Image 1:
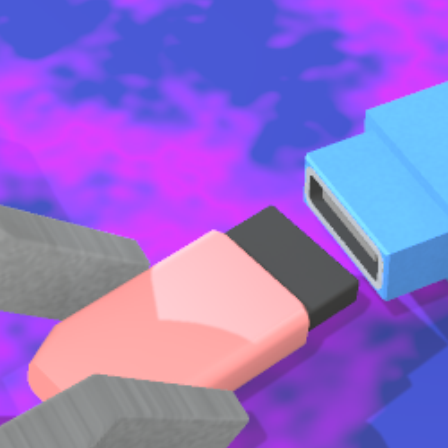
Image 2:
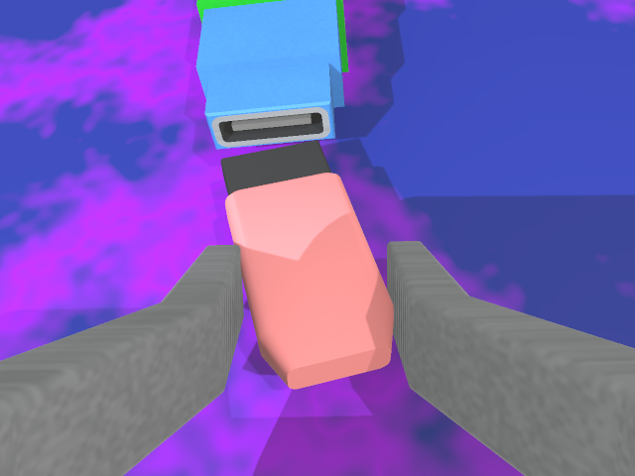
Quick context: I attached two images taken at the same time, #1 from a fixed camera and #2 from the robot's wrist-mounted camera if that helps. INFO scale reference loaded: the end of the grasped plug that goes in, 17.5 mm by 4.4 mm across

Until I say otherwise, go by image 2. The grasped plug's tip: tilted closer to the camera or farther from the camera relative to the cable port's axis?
Farther
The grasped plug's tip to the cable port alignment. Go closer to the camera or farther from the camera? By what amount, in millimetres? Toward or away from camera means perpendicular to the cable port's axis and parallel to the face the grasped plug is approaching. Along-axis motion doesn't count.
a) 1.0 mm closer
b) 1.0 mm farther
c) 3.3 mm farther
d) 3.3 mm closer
d
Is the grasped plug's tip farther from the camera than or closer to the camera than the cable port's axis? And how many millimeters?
Farther, 3.3 mm
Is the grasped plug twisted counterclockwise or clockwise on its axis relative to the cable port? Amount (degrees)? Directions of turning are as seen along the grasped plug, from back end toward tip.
Clockwise, 6°
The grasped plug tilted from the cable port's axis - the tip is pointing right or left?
Left
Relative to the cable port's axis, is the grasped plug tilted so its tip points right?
No
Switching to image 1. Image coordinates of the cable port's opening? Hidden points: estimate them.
[343, 227]
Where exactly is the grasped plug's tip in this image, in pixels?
[313, 251]
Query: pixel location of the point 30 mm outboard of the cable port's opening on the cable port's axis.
[142, 302]
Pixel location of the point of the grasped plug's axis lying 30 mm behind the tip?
[144, 358]
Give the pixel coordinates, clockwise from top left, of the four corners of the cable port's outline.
[310, 172], [379, 256], [377, 283], [309, 199]
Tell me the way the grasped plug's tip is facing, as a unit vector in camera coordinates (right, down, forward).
[0.76, -0.42, 0.50]
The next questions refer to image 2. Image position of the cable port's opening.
[271, 127]
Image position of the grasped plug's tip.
[270, 157]
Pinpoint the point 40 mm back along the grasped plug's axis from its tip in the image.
[333, 348]
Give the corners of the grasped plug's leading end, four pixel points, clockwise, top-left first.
[219, 157], [318, 138], [318, 157], [223, 176]
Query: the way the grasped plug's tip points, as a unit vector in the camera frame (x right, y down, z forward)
[-0.25, -0.73, 0.63]
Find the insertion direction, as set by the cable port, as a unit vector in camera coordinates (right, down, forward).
[-0.01, -0.79, 0.62]
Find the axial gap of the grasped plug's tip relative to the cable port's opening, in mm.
4.1 mm
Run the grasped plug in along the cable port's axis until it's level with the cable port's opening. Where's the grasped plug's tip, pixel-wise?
[271, 141]
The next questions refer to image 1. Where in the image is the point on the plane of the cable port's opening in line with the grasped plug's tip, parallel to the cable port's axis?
[340, 241]
